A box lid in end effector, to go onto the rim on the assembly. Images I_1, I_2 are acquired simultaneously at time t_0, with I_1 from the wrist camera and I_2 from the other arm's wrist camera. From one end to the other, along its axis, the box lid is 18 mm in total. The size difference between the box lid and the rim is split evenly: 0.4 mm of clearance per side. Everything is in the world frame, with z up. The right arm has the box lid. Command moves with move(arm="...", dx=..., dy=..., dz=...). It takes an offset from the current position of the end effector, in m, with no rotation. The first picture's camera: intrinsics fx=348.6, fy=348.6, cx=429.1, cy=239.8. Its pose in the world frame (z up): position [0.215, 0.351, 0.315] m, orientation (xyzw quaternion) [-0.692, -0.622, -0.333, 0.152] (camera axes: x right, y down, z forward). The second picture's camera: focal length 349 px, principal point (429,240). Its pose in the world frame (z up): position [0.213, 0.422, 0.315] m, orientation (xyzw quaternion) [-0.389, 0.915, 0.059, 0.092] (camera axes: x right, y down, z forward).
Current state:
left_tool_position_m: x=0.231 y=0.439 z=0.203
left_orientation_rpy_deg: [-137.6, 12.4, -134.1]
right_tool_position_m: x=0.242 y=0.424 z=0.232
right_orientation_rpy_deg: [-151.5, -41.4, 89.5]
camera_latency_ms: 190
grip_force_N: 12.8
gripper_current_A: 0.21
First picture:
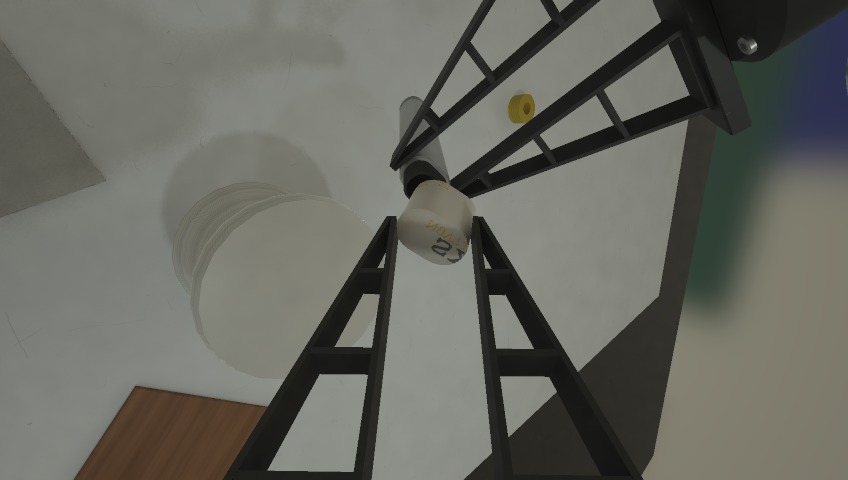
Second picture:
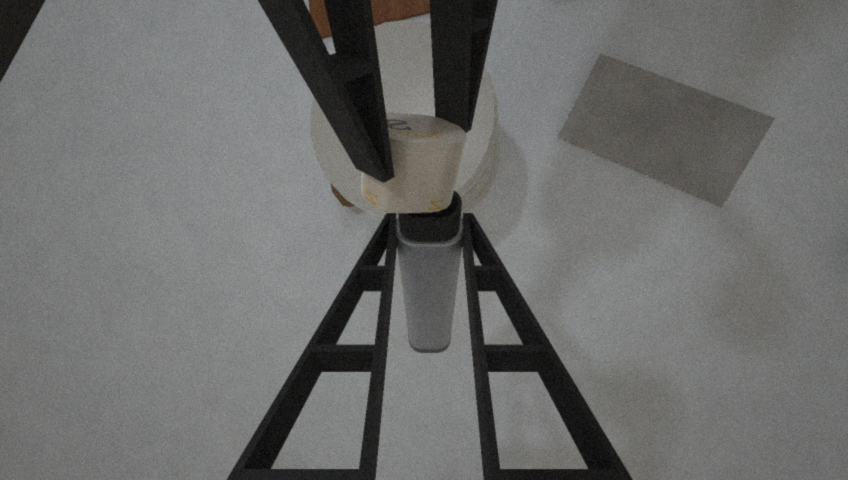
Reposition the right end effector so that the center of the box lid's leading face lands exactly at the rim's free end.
move(arm="right", dx=-0.004, dy=-0.002, dz=-0.007)
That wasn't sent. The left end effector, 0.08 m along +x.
move(arm="left", dx=0.080, dy=0.000, dz=0.000)
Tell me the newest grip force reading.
12.8 N
